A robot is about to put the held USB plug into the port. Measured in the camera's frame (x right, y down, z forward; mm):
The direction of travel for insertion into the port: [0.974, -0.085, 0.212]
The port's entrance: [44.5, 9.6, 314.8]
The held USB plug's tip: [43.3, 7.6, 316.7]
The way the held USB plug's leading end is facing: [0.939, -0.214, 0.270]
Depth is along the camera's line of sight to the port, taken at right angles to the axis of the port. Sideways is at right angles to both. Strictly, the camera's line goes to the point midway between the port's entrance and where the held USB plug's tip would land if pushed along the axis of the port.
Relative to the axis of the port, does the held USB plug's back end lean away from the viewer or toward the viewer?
toward
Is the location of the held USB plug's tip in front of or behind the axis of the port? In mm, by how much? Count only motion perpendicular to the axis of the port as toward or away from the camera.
behind, 2.0 mm
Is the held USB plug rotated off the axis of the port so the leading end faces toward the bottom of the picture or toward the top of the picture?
up
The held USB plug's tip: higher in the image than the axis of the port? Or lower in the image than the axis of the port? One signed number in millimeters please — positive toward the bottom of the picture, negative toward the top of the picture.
-2.2
